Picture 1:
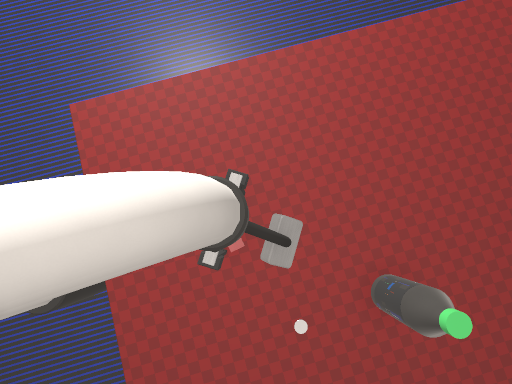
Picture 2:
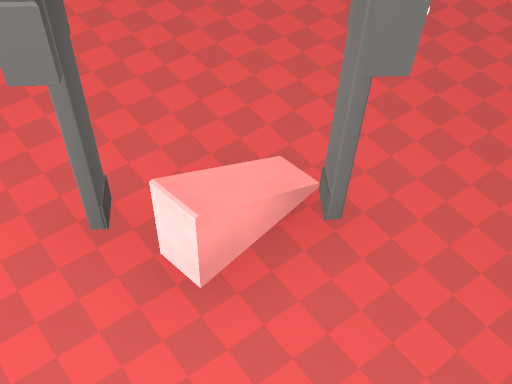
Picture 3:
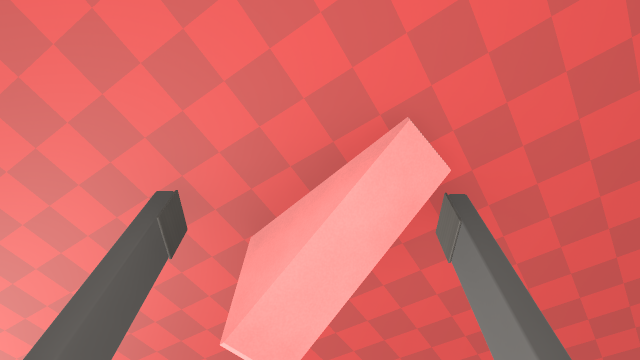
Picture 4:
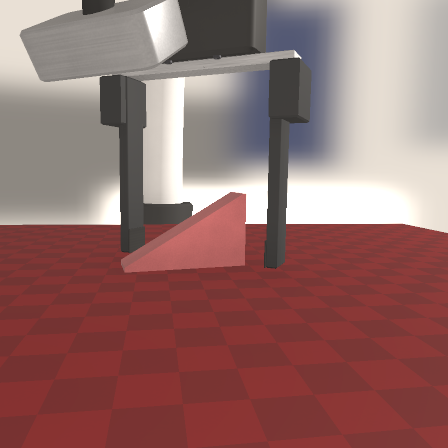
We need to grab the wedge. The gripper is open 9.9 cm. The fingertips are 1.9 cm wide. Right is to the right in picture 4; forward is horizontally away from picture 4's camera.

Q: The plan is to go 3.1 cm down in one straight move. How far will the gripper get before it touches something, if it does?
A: About 0.7 cm
